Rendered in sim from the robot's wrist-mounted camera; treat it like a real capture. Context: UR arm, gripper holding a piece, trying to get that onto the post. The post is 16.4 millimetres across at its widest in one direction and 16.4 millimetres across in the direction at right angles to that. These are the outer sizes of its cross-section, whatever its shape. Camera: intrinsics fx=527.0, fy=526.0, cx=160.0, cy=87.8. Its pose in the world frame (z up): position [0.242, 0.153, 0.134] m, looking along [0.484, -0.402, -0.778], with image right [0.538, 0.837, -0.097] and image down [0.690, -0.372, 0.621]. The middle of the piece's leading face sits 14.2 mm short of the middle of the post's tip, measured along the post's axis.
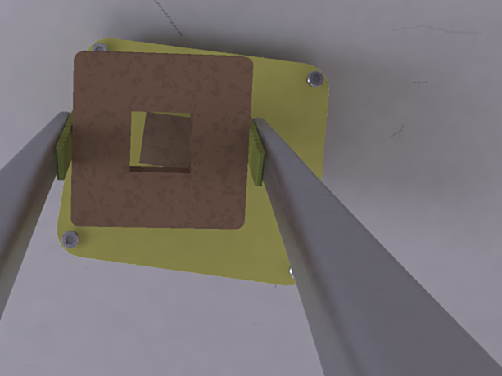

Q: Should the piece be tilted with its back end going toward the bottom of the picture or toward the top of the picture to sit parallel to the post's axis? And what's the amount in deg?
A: 15° up

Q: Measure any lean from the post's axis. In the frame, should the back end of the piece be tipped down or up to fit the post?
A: up
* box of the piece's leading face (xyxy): [73, 50, 248, 221]

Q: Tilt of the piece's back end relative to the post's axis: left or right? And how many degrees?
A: 3° right

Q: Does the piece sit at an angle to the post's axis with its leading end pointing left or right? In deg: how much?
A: 3° left
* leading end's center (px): (160, 137)

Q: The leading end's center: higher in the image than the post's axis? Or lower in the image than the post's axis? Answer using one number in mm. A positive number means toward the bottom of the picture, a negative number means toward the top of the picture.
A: 0.0
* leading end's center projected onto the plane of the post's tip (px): (160, 140)
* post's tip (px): (168, 140)

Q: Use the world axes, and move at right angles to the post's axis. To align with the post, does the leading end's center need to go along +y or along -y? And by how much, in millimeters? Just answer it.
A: 2.2 mm +y
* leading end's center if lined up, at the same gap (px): (169, 137)
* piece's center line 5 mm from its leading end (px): (161, 141)
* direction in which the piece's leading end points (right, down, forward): [-0.05, -0.11, 0.99]

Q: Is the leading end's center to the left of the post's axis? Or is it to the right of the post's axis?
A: left

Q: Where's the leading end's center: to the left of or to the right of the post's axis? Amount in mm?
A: 2.6 mm left

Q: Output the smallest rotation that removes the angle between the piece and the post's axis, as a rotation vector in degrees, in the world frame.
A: [-6, -14, 4]
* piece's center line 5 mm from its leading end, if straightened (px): (160, 136)

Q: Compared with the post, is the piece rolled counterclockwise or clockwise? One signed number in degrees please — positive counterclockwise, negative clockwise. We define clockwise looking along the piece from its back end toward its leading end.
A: 6

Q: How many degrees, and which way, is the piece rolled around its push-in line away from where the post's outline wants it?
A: 6° counterclockwise.

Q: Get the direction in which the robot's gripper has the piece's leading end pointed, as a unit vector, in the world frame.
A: [0.38, -0.40, -0.83]

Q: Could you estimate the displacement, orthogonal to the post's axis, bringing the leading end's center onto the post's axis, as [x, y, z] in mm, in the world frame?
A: [1.4, 2.2, -0.2]
